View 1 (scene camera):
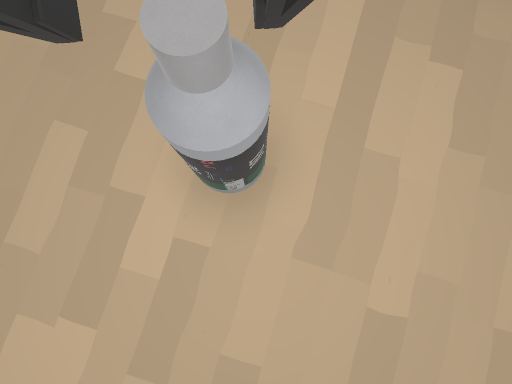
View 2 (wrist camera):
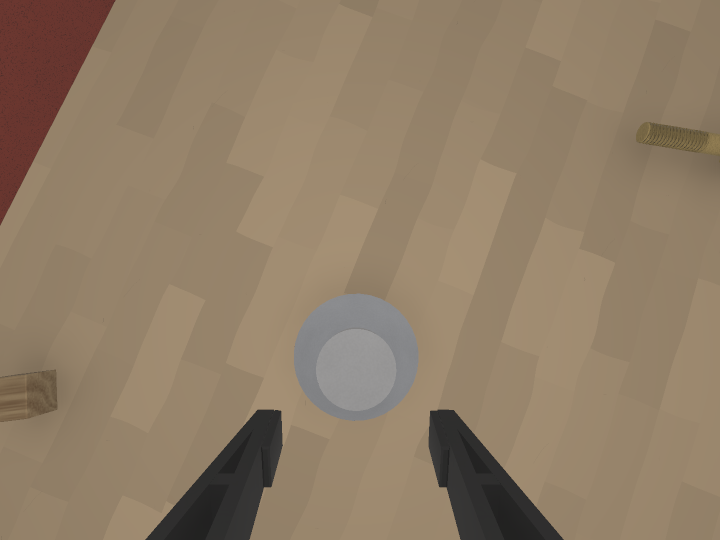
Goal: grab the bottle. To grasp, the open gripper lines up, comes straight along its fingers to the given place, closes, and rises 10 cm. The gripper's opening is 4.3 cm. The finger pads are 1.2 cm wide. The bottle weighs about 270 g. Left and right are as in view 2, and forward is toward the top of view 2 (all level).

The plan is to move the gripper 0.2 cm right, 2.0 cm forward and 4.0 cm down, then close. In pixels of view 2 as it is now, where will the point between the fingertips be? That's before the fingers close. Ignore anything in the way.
(360, 349)

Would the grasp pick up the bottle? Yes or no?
Yes
